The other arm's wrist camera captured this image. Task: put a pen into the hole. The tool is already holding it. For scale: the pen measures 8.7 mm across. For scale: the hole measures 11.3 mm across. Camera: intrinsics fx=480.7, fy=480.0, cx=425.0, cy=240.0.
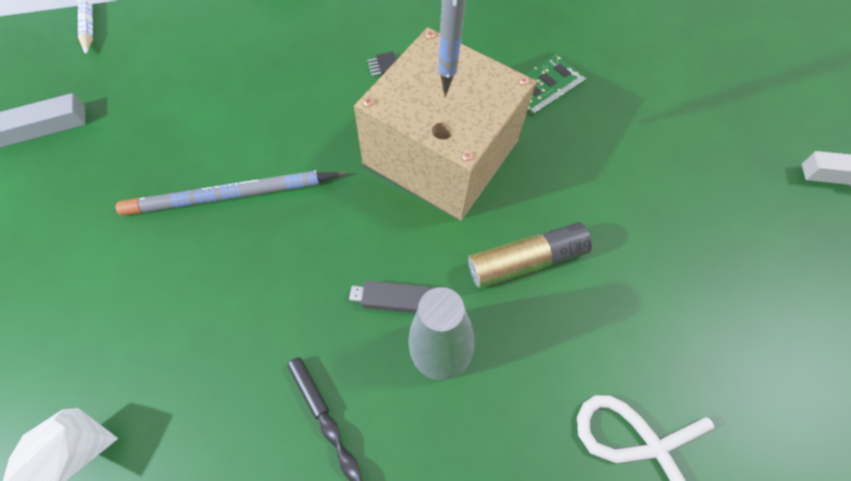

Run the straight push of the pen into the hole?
Yes. It's lined up and straight, so guide it straight in.
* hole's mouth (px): (442, 130)
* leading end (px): (445, 97)
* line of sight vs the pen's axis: 42°
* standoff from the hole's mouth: 24.0 mm
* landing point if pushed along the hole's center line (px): (441, 129)
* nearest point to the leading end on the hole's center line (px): (445, 98)
